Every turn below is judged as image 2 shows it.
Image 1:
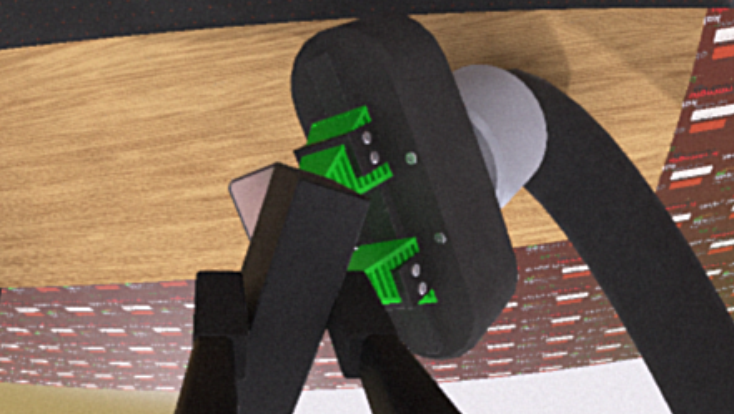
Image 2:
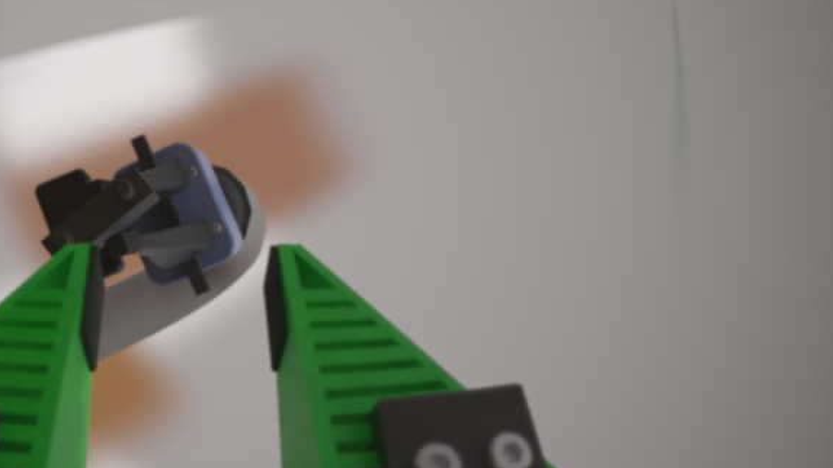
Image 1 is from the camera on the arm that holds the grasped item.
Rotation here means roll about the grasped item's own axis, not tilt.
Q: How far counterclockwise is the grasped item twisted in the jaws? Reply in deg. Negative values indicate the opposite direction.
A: 16
